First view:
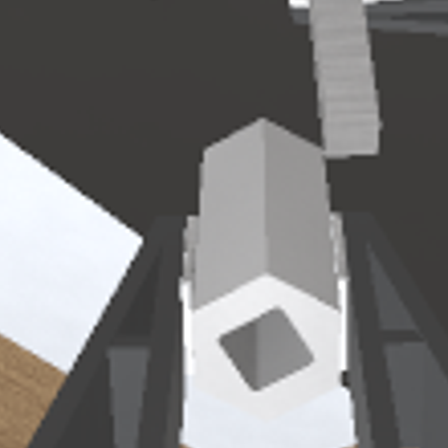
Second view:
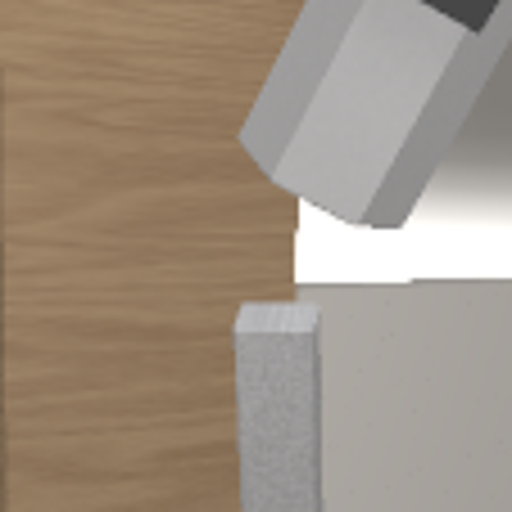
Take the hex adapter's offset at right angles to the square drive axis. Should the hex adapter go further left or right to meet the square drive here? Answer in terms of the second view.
left

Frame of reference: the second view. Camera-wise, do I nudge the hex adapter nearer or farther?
nearer

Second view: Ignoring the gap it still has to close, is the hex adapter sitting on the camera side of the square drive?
No

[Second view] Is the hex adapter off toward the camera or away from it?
away

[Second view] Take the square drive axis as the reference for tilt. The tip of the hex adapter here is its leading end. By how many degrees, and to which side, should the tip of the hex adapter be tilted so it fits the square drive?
29° to the right
